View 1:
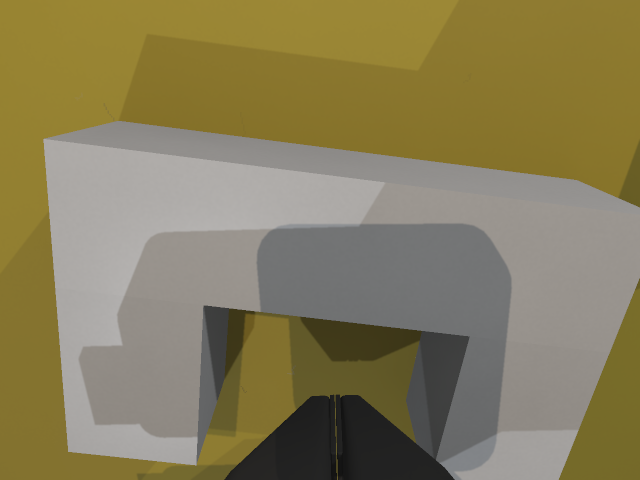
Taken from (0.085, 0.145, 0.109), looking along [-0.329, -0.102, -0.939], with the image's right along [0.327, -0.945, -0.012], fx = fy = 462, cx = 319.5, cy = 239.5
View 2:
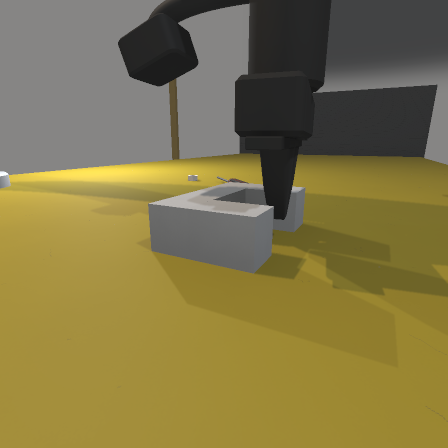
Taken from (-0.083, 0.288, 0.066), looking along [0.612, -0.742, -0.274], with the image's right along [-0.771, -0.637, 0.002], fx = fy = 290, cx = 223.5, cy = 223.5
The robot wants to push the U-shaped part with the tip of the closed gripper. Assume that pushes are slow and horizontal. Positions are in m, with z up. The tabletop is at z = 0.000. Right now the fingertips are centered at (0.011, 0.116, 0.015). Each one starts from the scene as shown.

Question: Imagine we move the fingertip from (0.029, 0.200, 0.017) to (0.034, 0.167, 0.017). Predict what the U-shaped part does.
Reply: It slides along with almost no turn.

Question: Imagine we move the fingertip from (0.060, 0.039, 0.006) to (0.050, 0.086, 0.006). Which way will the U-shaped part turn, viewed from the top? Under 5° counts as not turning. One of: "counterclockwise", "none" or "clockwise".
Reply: none

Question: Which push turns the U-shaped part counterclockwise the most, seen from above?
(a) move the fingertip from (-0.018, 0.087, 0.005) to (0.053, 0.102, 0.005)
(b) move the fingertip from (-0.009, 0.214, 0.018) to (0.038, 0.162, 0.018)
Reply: (a)

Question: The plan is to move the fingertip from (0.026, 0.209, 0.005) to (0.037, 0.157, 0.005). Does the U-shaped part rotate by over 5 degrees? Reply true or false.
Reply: false

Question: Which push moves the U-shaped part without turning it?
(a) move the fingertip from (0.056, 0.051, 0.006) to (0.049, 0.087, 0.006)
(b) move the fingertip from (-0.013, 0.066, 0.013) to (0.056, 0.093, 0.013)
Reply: (a)
